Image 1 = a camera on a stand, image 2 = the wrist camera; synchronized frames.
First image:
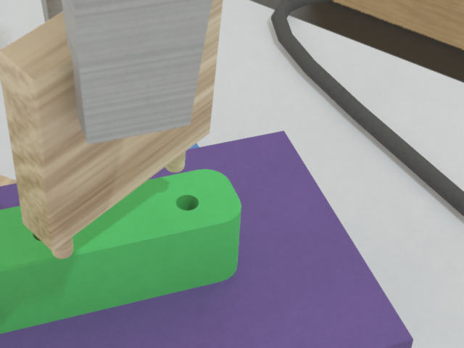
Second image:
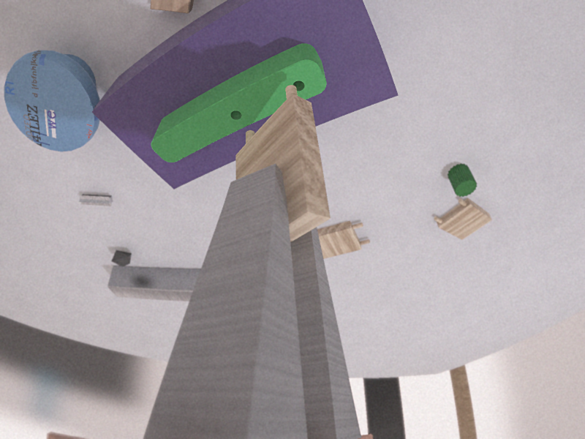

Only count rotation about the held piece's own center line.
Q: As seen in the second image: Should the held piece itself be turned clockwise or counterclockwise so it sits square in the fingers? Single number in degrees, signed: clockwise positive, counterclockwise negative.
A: 27
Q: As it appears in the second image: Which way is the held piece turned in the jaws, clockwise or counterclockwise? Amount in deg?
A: 27° counterclockwise
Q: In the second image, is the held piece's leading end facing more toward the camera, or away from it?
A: away
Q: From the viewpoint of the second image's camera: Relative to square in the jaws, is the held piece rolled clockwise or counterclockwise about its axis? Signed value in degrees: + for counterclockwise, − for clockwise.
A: 27
